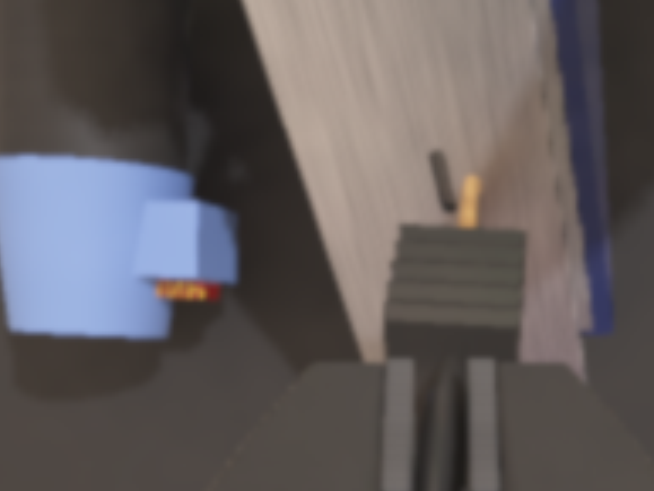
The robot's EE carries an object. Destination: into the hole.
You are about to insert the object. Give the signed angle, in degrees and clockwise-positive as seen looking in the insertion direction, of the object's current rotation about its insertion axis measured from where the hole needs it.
+11°

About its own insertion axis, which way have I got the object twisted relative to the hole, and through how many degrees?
Clockwise, through 11 degrees.

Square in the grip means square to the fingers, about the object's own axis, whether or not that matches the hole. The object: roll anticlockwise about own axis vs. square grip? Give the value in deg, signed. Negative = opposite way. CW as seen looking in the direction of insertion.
0

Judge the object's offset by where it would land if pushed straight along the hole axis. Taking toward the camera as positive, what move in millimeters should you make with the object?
2.3 mm

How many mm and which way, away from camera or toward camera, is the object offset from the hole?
2.3 mm away from the camera.

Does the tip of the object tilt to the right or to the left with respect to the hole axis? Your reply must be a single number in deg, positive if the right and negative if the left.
-1

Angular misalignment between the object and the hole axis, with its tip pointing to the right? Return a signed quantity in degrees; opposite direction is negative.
-1

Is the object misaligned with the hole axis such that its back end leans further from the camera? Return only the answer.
no

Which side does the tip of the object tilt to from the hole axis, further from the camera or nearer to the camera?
further

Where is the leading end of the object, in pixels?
(471, 205)

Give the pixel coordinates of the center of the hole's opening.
(443, 182)

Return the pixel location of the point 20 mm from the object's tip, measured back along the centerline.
(458, 308)

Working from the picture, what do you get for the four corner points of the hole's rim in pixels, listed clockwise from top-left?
(427, 151), (444, 149), (458, 212), (442, 213)

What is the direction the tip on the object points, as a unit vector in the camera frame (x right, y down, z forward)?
[0.08, -0.71, 0.70]

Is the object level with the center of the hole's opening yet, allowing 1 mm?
yes

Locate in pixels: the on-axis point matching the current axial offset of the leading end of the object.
(442, 184)

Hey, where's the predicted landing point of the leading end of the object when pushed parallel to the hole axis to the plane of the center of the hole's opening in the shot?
(471, 203)

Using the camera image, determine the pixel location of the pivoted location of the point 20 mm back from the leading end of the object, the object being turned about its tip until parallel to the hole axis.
(453, 317)
